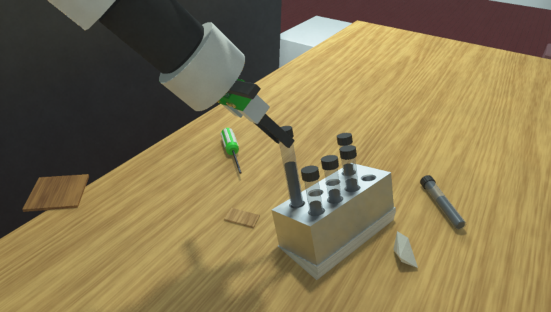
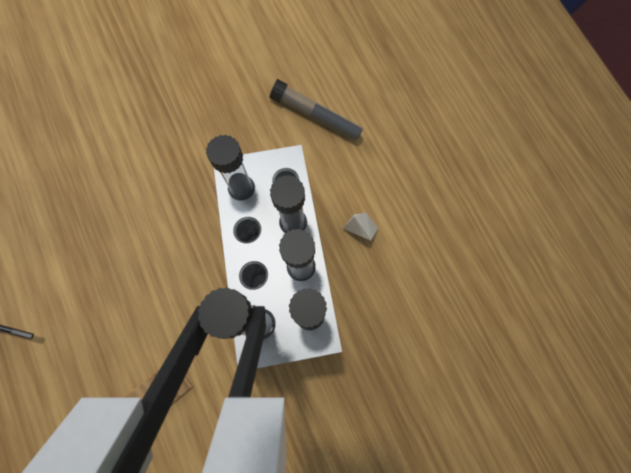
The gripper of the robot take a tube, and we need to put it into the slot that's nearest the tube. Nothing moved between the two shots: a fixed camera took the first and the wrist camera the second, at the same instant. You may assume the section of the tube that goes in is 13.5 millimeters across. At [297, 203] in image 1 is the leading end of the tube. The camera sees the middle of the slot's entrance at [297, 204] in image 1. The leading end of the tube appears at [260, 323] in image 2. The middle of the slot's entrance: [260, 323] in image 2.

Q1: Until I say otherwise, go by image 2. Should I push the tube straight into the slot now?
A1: Yes. It's lined up and straight, so slide it straight in.
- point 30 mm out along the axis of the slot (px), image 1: [292, 178]
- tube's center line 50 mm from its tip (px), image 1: [289, 159]
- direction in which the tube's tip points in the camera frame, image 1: [0.18, 0.91, 0.36]
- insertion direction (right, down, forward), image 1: [0.18, 0.91, 0.36]
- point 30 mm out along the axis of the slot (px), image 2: [250, 321]
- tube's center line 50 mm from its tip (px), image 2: [242, 318]
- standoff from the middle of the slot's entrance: 0.2 mm
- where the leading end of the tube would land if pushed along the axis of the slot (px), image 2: [260, 323]
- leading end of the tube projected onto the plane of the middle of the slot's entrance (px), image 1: [297, 204]
